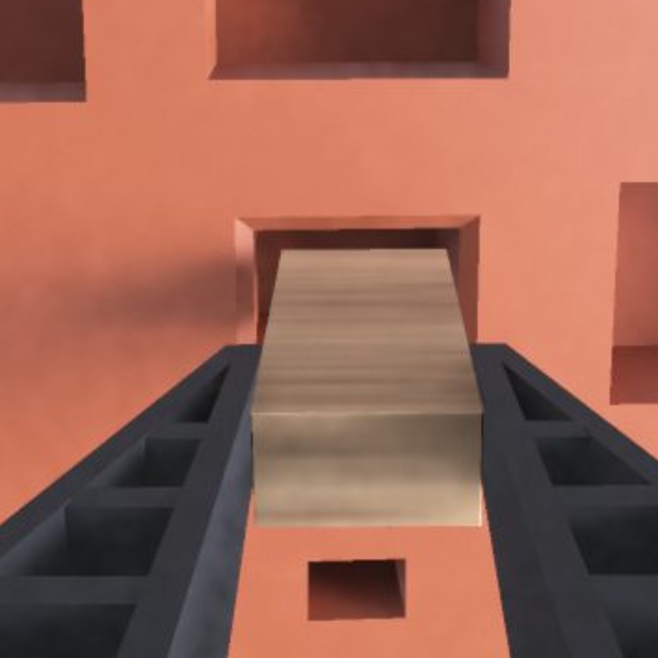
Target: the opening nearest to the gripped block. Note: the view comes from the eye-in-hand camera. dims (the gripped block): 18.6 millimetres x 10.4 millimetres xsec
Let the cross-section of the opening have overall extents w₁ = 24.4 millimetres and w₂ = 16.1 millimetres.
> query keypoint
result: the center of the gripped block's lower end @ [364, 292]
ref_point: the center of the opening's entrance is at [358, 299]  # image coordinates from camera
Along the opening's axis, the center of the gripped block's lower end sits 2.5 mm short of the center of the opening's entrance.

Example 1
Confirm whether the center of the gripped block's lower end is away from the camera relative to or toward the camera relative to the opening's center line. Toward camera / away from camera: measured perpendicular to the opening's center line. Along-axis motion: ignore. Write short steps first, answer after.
Leading end at [364, 292], opening at [358, 299]
Gap along the axis ≈ 2.5 mm
Pushed straight in, it lands at [362, 285]
Its miss has a component of 12.5 px toward the camera
Scale that way ≈ 8.21 px/mm
Offset = 12.5 / 8.21 = 1.5 mm
So: Toward
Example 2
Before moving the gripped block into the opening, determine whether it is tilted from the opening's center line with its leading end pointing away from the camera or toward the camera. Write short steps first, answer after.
If it were straight, the gripped block would be seen about 17° from end-on
It's seen about 21° from end-on
Its rear end leans 21 - 17 = 4° away from the camera, so its leading end points toward the camera
So: Toward
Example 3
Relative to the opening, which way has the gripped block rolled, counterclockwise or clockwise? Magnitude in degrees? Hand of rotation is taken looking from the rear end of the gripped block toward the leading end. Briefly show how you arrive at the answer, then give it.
Across its leading end, its midline runs from [283, 292] to [445, 291]
Matched to the opening, that would run from [283, 291] to [445, 292]
So it's rolled about 1° counterclockwise
So: Counterclockwise, 1°
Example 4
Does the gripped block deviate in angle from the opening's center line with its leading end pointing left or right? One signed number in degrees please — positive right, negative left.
5
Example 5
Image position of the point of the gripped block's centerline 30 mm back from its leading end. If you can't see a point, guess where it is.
[366, 413]
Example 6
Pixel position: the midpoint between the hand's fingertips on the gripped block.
[365, 367]
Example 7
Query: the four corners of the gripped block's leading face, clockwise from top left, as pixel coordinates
[281, 249], [445, 248], [445, 333], [284, 334]
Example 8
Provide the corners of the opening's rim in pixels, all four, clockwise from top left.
[252, 234], [462, 231], [459, 363], [254, 367]
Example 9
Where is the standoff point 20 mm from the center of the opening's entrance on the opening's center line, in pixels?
[372, 359]
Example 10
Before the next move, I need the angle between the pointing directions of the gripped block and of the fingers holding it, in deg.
1°
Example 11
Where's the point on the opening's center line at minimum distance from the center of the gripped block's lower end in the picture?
[359, 306]
